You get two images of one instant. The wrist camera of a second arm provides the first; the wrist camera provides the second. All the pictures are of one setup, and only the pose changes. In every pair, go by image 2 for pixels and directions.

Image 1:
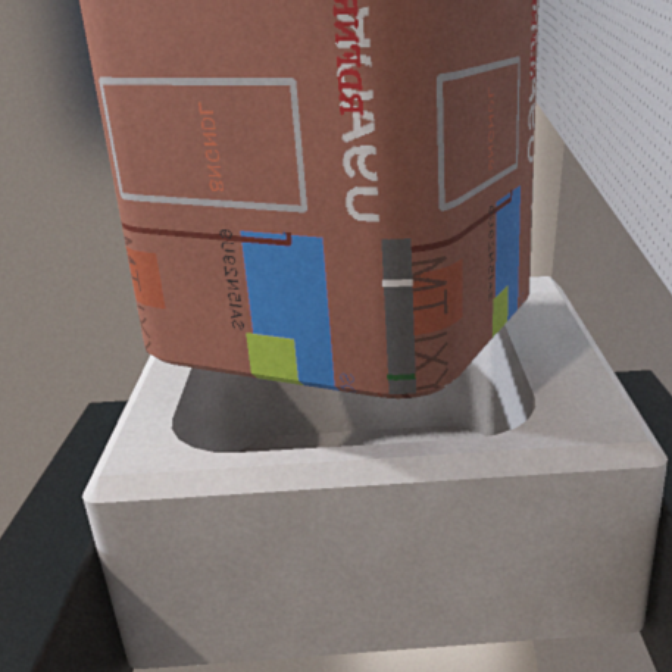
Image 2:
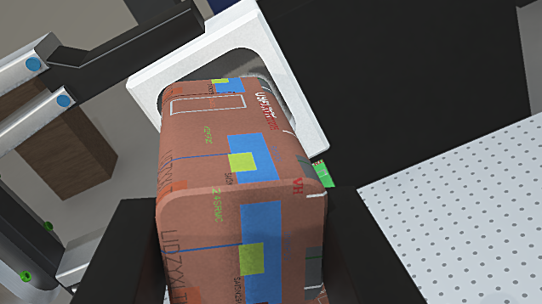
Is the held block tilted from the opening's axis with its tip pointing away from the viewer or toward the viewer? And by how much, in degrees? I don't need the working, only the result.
Away, 1°
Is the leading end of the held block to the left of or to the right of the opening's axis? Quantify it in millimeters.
Left, 3.6 mm
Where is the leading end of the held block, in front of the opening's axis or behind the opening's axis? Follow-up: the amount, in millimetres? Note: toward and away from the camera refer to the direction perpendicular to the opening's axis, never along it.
Behind, 1.5 mm
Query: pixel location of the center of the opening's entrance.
(228, 116)
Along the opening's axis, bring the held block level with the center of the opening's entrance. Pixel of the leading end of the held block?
(219, 121)

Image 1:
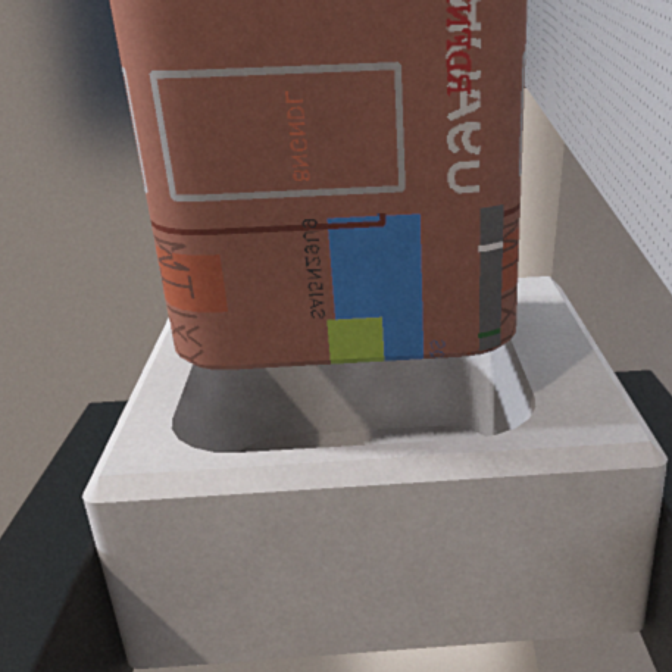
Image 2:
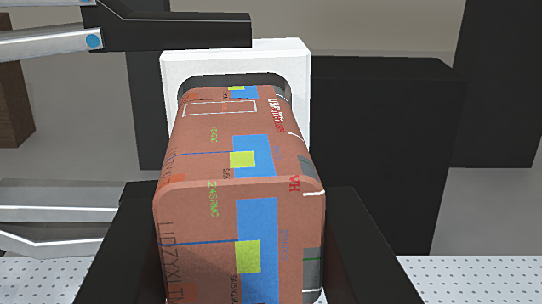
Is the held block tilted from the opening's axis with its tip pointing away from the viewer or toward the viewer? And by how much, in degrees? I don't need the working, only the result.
0°
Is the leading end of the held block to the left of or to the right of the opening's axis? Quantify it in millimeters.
Left, 0.5 mm
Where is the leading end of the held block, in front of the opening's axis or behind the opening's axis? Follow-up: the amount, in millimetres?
In front, 0.3 mm
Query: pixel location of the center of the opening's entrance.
(236, 128)
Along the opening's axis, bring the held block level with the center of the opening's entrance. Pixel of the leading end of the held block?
(235, 128)

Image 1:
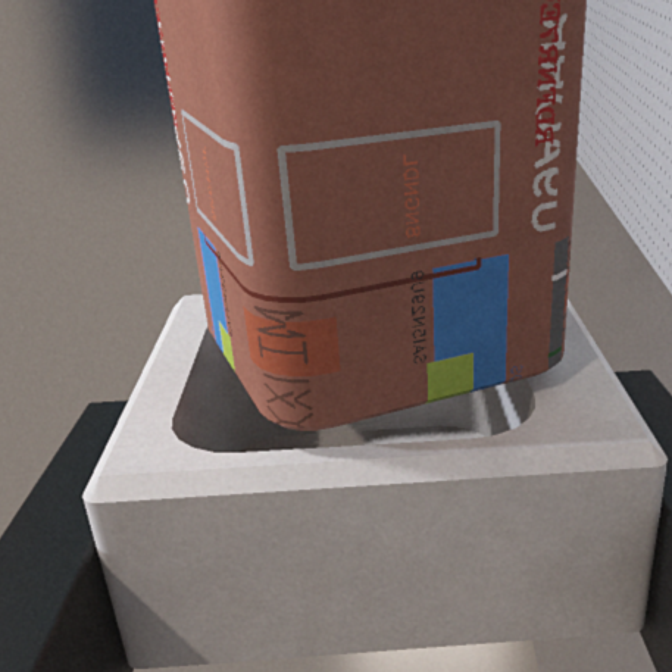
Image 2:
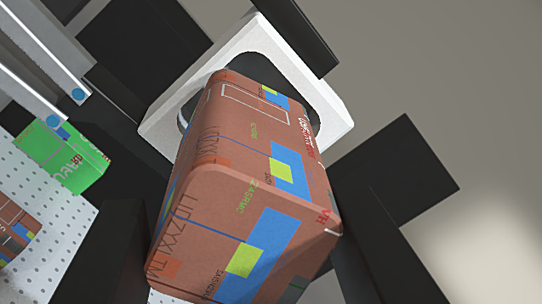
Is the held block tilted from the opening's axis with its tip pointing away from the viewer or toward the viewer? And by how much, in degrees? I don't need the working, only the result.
0°
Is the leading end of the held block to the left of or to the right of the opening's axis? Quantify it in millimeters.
Left, 2.3 mm
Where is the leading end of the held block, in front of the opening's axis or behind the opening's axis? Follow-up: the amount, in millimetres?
Behind, 1.8 mm
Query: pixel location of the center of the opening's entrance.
(249, 123)
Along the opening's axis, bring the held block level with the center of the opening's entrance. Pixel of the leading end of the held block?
(243, 128)
